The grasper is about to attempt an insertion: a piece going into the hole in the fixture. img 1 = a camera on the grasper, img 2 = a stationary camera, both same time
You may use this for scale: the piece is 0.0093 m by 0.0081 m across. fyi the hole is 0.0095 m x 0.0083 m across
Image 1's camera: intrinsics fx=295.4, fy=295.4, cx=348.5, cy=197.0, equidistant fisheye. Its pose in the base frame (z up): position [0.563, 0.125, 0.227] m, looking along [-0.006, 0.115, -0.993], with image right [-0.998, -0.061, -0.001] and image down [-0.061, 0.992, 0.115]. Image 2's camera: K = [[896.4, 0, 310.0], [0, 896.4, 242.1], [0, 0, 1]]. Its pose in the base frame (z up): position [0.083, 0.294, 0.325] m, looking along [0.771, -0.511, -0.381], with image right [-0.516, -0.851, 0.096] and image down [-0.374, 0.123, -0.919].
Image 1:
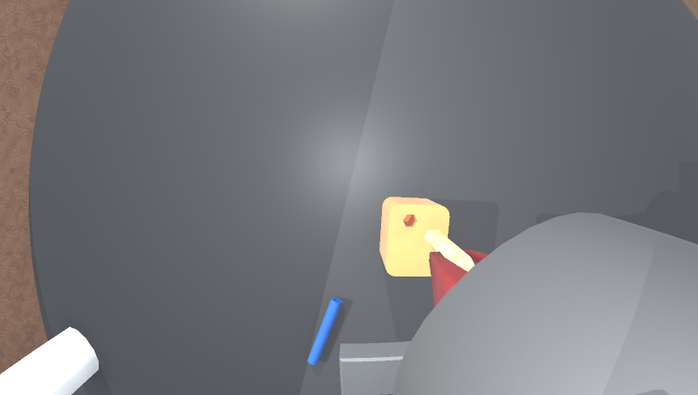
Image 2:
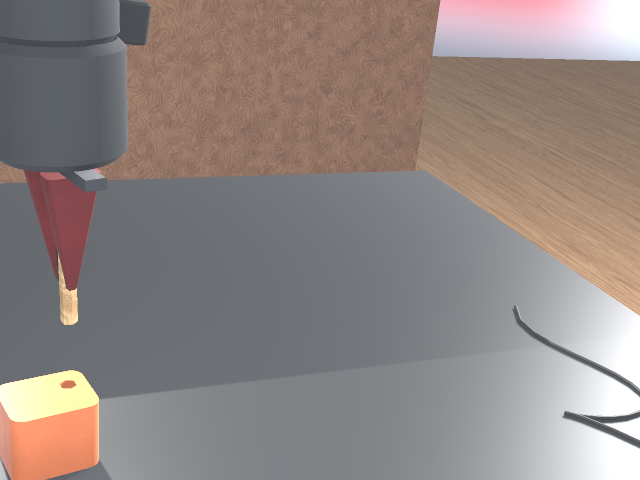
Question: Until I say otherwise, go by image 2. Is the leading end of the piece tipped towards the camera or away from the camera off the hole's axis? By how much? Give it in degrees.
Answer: 3° away
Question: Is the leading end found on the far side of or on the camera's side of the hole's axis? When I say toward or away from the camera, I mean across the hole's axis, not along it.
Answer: camera's side
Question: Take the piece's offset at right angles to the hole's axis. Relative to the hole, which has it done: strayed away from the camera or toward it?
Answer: toward
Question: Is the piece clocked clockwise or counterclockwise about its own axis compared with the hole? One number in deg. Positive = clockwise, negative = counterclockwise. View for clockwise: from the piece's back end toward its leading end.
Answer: -4
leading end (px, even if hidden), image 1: (432,236)
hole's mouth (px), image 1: (410,221)
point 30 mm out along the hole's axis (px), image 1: (421,231)
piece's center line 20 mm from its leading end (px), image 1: (445,249)
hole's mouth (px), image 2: (68,384)
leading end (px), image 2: (69,321)
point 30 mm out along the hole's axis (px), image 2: (67,338)
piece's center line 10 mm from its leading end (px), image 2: (68,306)
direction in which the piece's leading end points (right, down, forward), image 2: [-0.08, 0.90, 0.43]
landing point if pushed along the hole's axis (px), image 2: (69,386)
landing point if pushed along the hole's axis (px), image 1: (414,221)
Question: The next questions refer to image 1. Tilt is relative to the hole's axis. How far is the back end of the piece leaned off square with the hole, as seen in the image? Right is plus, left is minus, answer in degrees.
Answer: 2°
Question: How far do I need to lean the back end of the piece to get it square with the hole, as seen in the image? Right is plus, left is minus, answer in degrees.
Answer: -2°
